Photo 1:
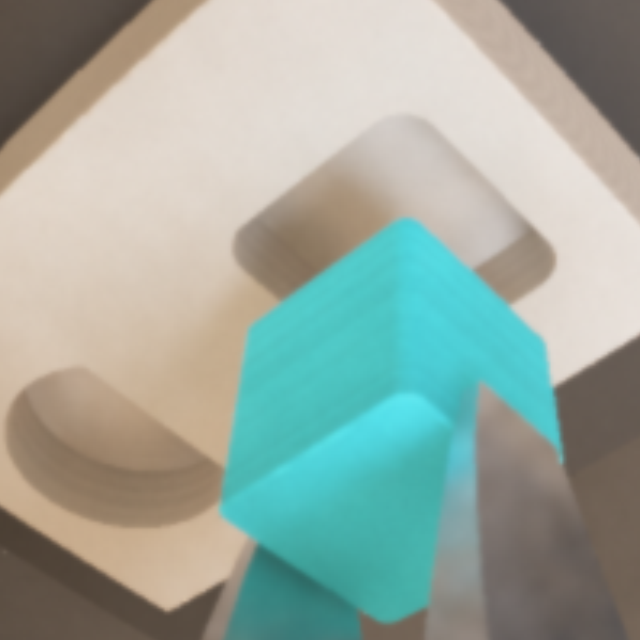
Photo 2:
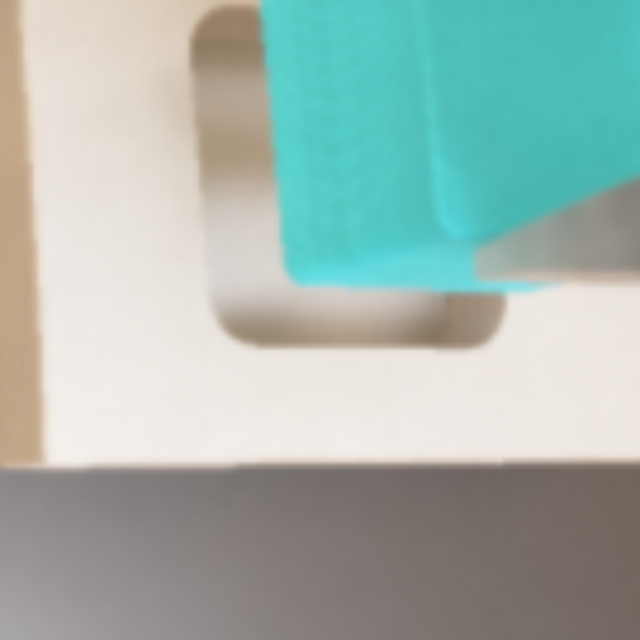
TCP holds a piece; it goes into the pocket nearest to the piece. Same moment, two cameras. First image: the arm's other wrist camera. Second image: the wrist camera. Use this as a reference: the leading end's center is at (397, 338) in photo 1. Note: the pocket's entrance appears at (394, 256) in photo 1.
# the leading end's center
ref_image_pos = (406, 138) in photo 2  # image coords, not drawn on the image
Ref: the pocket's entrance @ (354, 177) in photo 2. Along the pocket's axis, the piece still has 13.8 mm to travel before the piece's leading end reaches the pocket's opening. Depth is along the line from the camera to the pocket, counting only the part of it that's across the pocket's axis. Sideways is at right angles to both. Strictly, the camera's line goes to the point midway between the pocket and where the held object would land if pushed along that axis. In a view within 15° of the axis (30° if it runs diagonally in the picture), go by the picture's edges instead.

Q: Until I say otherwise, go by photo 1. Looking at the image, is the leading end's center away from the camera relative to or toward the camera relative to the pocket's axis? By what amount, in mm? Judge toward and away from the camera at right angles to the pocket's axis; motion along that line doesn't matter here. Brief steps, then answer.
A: Photo 1: leading end at (397, 338), pocket at (394, 256)
Photo 2: leading end at (406, 138), pocket at (354, 177)
Let g be the gap along the axis, d the offset away from photo 1's camera, and s the offset to the right in photo 1
s ≈ 0.4 mm
In photo 1 it looks 9.5 mm out along the axis: 0.59 g + 0.81 d = 9.5
In photo 2 it looks 5.5 mm out along the axis: 0.47 g - 0.39 d - 0.79 s = 5.5
Solving: g = 13.8 mm, d = 1.7 mm
So: away, 1.7 mm
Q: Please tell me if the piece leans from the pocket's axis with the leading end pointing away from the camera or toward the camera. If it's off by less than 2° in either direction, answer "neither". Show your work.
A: If it were straight, the piece would be seen about 40° from end-on
It's seen about 41° from end-on
Its rear end leans 41 - 40 = 1° away from the camera, so its leading end points toward the camera
So: neither
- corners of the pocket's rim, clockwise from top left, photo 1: (215, 246), (406, 98), (572, 265), (384, 387)
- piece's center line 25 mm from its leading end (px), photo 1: (396, 502)
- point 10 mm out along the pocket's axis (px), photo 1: (394, 306)
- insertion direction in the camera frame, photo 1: [0.00, -0.62, 0.79]
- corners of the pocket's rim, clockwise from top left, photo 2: (184, 2), (482, 23), (509, 351), (209, 347)
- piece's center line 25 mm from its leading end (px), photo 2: (558, 70)
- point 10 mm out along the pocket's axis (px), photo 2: (402, 156)
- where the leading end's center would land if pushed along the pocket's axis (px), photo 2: (339, 168)
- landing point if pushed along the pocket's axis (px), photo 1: (398, 266)
